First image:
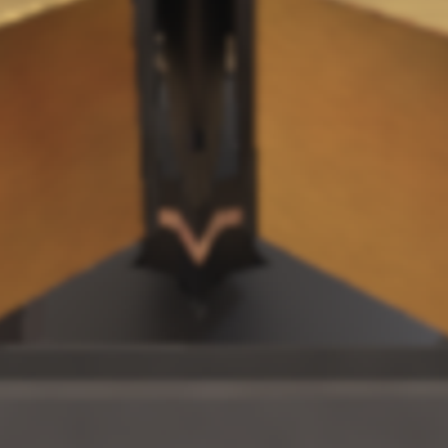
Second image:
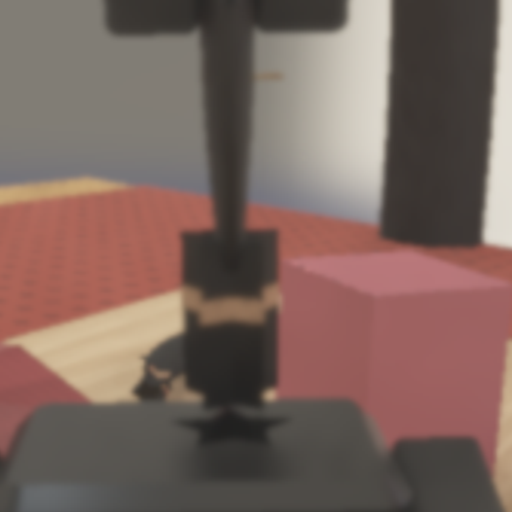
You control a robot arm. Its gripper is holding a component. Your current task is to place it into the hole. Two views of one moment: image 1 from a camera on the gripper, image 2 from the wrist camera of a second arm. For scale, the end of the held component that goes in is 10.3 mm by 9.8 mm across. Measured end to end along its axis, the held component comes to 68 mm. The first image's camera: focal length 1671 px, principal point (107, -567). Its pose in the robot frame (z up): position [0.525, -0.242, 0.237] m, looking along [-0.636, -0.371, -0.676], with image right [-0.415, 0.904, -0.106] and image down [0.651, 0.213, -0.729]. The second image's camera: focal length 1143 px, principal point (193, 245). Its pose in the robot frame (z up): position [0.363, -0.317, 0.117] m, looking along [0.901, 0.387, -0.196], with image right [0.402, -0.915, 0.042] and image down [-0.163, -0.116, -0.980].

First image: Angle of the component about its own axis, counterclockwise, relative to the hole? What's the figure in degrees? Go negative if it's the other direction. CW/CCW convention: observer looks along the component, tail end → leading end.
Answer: 0
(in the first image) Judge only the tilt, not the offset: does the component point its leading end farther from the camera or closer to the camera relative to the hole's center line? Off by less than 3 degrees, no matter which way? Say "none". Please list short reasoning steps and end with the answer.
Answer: If it were straight, the component would be seen about 20° from end-on
It's seen about 25° from end-on
Its tail end leans 25 - 20 = 5° farther from the camera, so its leading end points closer to the camera
=> closer
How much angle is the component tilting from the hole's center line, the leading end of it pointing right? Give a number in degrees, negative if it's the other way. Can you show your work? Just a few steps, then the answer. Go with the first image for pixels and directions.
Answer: Leading end at (197, 252)
30 mm back along its center line: (195, 75)
If it were straight, that would be at (194, 108)
The difference has a component of 1.3 px right
At about 12.48 px/mm, that's 1.3 / 12.48 = 0.1 mm
Its tail end leans asin(0.1 / 30) = 0° that way
=> 0
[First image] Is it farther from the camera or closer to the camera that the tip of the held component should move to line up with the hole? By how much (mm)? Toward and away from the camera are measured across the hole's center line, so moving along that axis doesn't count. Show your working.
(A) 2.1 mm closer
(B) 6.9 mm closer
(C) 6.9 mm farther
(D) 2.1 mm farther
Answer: The first image: leading end at (197, 252), hole at (199, 240)
The second image: leading end at (232, 395), hole at (231, 426)
Let g be the gap along the axis, d the offset away from the first image's camera, and s the offset to the right in the first image
s ≈ -0.1 mm
In the first image it looks -1.0 mm out along the axis: 0.35 g + 0.94 d = -1.0
In the second image it looks 3.3 mm out along the axis: 0.94 g - 0.33 d - 0.01 s = 3.3
Solving: g = 2.8 mm, d = -2.1 mm
=> D
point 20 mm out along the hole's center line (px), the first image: (197, 150)
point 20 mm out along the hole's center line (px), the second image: (229, 242)
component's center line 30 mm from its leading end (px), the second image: (228, 120)
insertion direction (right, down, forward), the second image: [0.02, 0.98, 0.18]
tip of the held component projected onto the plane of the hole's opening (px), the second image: (232, 420)
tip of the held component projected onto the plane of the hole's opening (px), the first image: (198, 263)
